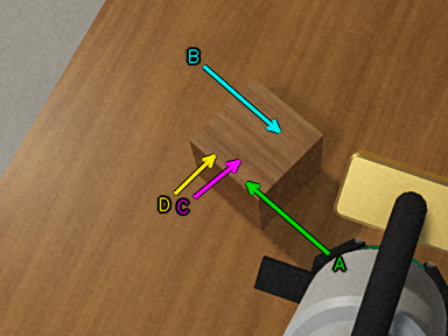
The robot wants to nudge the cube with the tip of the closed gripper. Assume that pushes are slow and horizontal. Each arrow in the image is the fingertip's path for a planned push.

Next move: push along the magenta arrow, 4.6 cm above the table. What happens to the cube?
It slides along with almost no turn.
